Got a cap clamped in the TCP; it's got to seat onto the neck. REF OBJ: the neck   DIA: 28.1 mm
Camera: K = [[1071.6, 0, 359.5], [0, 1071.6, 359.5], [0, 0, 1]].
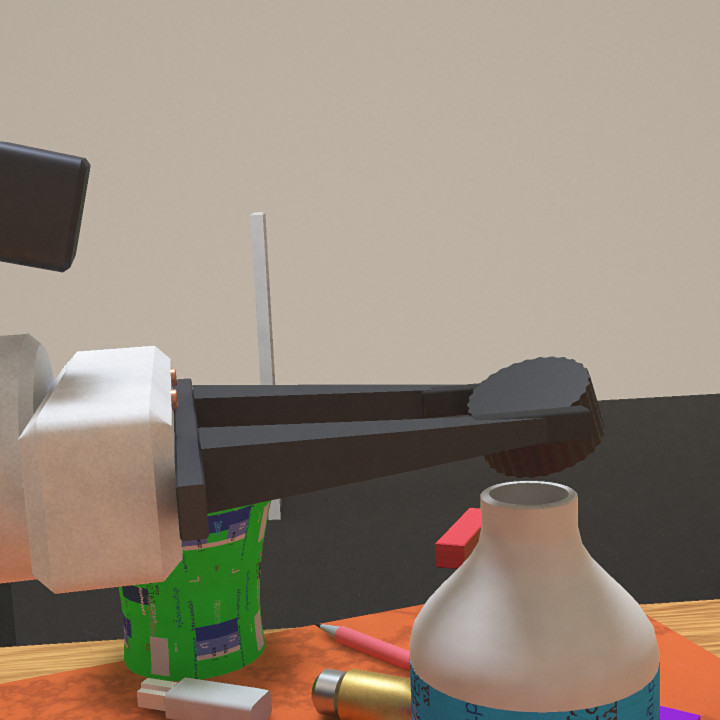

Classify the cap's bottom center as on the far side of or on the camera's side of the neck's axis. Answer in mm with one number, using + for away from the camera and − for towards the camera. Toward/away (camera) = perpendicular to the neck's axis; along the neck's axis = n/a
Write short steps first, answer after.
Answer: Bottom at (543, 440), neck at (528, 493)
Gap along the axis ≈ 16.8 mm
Pushed straight on, it lands at (544, 497)
Its miss has a component of 3.8 px towards the camera
Scale that way ≈ 0.98 px/mm
Offset = 3.8 / 0.98 = 3.9 mm
=> -3.9

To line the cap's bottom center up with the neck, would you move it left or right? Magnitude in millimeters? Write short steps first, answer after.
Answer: Bottom at (543, 440), neck at (528, 493)
Gap along the axis ≈ 16.8 mm
Pushed straight on, it lands at (544, 497)
Its miss has a component of 16.2 px right
Scale that way ≈ 3.5 px/mm
Offset = 16.2 / 3.5 = 4.6 mm
=> Left, 4.6 mm

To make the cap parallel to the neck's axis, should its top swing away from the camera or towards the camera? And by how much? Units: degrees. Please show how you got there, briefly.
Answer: If it were straight, the cap would be seen about 77° from end-on
It's seen about 57° from end-on
Its top leans 77 - 57 = 20° towards the camera, so its bottom points away from the camera
=> Away, 20°

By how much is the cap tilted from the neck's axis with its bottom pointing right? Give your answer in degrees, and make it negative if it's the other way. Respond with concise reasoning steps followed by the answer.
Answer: Bottom at (543, 440)
10 mm back along its center line: (534, 411)
If it were straight, that would be at (543, 405)
The difference has a component of 8.8 px left
At about 3.59 px/mm, that's 8.8 / 3.59 = 2.5 mm
Its top leans asin(2.5 / 10) = 14° that way, so its bottom points right
=> 14

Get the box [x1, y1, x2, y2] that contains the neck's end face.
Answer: [482, 481, 575, 506]

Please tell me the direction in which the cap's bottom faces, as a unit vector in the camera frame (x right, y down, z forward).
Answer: [0.34, 0.84, 0.43]

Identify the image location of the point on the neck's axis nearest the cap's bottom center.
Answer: (527, 437)
